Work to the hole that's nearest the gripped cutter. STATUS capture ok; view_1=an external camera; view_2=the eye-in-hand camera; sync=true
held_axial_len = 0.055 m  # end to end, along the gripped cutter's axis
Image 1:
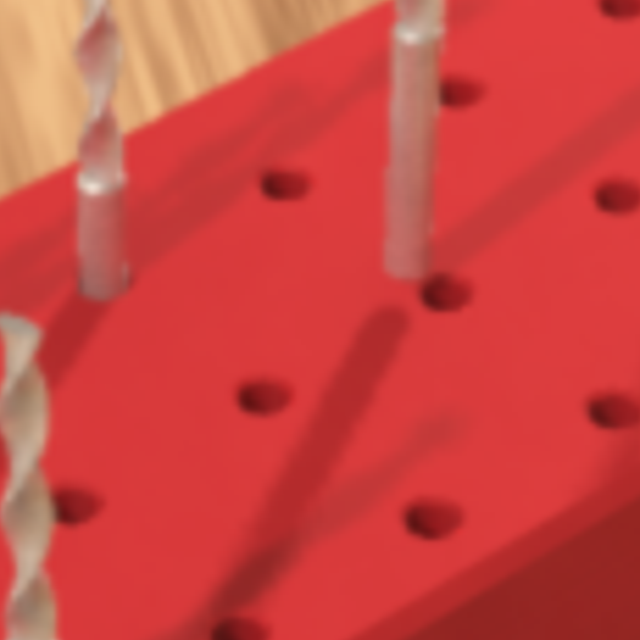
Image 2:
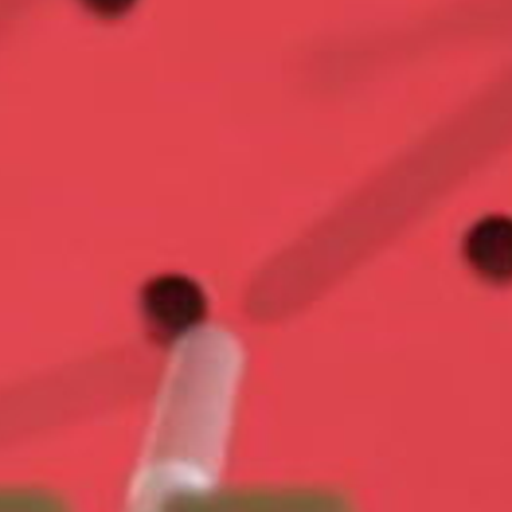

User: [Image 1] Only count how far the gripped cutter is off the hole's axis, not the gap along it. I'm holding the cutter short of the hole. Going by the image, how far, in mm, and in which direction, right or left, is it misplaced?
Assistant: 3.2 mm, left

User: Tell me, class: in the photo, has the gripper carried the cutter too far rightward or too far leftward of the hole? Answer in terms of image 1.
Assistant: It has carried it too far leftward.

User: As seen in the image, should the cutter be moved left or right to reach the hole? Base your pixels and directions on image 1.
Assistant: Right

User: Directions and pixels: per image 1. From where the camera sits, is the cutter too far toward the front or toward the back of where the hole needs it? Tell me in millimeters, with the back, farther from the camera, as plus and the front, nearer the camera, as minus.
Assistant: +0.8 mm

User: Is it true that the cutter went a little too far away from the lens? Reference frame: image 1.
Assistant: Yes
